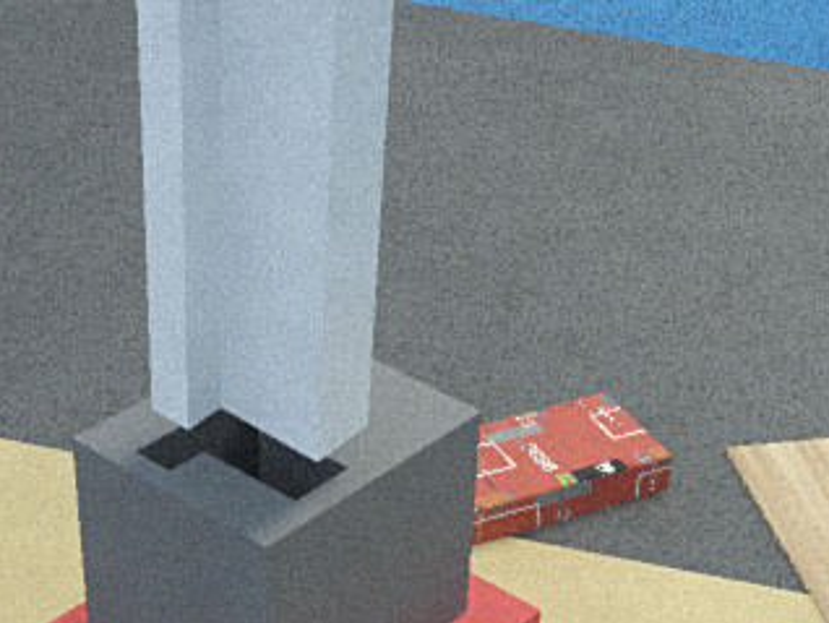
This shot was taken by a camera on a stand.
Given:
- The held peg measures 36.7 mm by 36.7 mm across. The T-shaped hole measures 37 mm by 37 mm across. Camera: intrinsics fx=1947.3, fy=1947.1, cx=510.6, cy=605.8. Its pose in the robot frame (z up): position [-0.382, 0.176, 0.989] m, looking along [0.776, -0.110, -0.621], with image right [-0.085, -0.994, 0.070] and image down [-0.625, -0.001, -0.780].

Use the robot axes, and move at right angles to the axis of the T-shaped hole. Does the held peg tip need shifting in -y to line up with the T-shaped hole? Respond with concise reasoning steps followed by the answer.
Move right ≈ -3.7 mm, along [0.02, -1.00, 0.00]
Move away from the camera ≈ -1.5 mm, along [1.00, 0.02, 0.00]
y: -3.7 × -1.0 + -1.5 × 0.02 = 3.7 mm
Answer: no

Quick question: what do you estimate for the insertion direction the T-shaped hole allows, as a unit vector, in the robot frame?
[0.00, 0.00, -1.00]

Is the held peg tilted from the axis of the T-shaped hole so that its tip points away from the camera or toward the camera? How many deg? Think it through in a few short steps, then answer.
Tip at (275, 410)
50 mm back along its center line: (279, 209)
If it were straight, that would be at (274, 196)
The difference has a component of 12.0 px toward the camera
At about 2.37 px/mm, that's 12.0 / 2.37 = 5.1 mm
Its back end leans asin(5.1 / 50) = 6° that way, so its tip points away from the camera
Answer: away, 6°

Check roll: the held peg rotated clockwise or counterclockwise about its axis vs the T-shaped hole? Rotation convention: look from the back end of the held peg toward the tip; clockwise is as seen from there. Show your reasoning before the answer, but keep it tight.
Across its tip, its midline runs from (215, 376) to (338, 445)
Matched to the T-shaped hole, that would run from (217, 374) to (335, 447)
So it's rolled about 3° counterclockwise
Answer: counterclockwise

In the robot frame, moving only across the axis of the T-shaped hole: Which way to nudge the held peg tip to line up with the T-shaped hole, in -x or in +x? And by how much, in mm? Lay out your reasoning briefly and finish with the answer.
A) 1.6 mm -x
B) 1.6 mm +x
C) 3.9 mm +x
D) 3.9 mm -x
Move right ≈ -3.7 mm, along [0.02, -1.00, 0.00]
Move away from the camera ≈ -1.5 mm, along [1.00, 0.02, 0.00]
x: -3.7 × 0.02 + -1.5 × 1.0 = -1.6 mm
Answer: A

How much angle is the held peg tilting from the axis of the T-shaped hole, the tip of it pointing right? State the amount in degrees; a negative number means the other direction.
-1

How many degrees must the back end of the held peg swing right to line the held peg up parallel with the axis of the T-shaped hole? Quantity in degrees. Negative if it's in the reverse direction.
-1

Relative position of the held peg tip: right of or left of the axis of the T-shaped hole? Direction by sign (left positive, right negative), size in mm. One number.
-3.7

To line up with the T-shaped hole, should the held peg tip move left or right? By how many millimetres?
left, 3.7 mm

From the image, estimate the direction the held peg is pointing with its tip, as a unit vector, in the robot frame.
[0.10, 0.02, -0.99]

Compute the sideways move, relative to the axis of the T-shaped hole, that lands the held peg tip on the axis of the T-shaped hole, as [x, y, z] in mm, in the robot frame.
[-1.6, 3.7, 0.0]
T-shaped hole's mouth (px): (258, 450)
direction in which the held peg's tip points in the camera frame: [-0.10, 0.71, 0.69]
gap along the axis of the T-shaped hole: 9.2 mm
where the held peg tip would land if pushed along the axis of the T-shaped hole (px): (276, 446)
